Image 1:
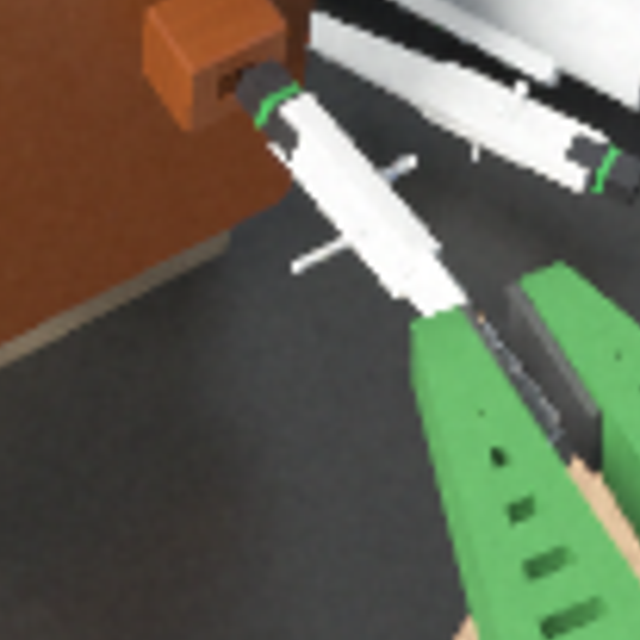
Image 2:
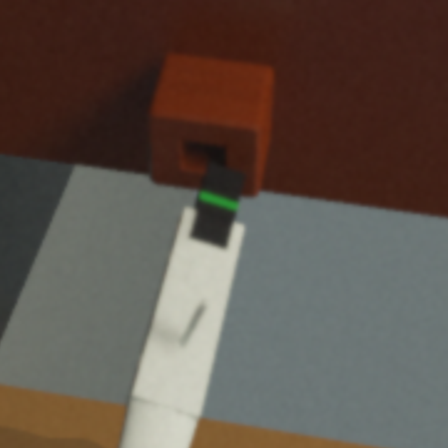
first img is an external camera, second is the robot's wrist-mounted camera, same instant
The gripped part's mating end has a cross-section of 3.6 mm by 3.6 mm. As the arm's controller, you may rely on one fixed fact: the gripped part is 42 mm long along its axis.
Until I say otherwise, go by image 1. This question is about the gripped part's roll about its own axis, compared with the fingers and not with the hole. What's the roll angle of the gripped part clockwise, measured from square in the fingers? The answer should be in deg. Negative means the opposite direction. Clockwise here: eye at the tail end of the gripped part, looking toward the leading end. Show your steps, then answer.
Across its leading end, its midline runs from [238, 83] to [268, 68]
Square in the fingers, that would run from [237, 86] to [269, 65]
So it's rolled about 16° clockwise
Final answer: +16
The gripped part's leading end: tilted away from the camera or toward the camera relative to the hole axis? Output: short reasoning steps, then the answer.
If it were straight, the gripped part would be seen about 64° from end-on
It's seen about 69° from end-on
Its tail end leans 69 - 64 = 5° away from the camera, so its leading end points toward the camera
Final answer: toward
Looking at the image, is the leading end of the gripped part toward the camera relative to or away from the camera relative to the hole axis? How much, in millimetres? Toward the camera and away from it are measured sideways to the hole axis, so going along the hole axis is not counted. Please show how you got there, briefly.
Image 1: leading end at [253, 76], hole at [238, 80]
Image 2: leading end at [223, 177], hole at [203, 158]
Let g be the gap along the axis, d the offset away from image 1's camera, and s the offset to the right in image 1
s ≈ 1.4 mm
In image 1 it looks 0.5 mm out along the axis: 0.9 g + 0.43 d = 0.5
In image 2 it looks 2.2 mm across the axis (right is positive): -0.88 d + 0.48 s = 2.2
Solving: g = 1.4 mm, d = -1.7 mm
Final answer: 1.7 mm toward
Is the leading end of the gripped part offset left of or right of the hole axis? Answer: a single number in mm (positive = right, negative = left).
+1.4
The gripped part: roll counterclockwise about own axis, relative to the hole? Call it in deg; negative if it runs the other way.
-14
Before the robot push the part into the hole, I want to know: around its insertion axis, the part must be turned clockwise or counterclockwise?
Counterclockwise
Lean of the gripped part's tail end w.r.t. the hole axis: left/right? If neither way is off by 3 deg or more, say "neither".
right
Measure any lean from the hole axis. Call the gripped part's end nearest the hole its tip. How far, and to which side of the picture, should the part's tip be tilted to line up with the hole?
5° to the right
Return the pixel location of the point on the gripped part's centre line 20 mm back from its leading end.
[392, 241]
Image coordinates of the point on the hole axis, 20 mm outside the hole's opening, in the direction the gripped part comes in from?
[357, 251]
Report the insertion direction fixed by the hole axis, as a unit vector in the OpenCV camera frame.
[-0.52, -0.64, 0.56]
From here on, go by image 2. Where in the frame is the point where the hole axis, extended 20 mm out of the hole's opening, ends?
[160, 338]
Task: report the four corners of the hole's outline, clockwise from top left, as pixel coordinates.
[181, 140], [225, 146], [224, 175], [181, 169]
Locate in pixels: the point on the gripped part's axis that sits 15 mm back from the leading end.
[186, 319]
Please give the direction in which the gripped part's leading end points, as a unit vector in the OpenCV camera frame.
[0.23, -0.77, 0.60]
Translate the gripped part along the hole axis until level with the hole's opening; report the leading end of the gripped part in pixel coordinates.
[225, 165]
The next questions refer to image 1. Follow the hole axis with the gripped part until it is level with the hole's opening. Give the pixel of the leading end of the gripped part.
[245, 64]
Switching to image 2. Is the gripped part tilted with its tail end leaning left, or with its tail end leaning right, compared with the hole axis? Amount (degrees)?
2 deg left
